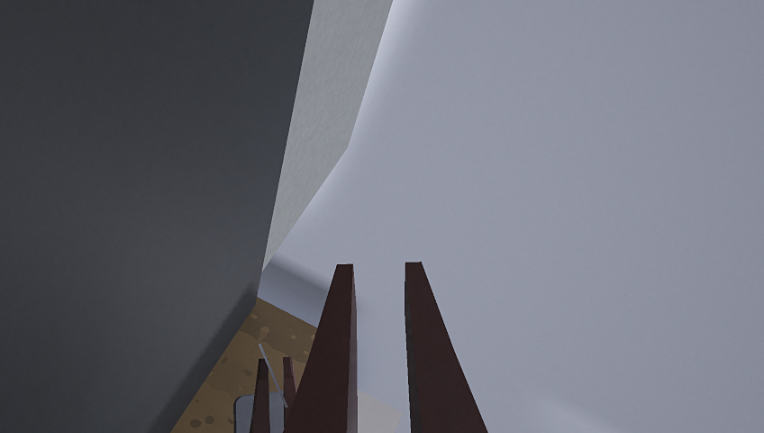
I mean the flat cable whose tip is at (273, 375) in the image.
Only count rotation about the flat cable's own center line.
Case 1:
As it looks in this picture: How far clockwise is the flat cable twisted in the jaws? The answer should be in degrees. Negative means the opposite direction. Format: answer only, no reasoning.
-22
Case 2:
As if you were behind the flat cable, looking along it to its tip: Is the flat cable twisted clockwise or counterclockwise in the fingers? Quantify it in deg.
clockwise, 22°
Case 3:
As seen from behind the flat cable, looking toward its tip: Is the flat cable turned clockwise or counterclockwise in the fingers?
clockwise
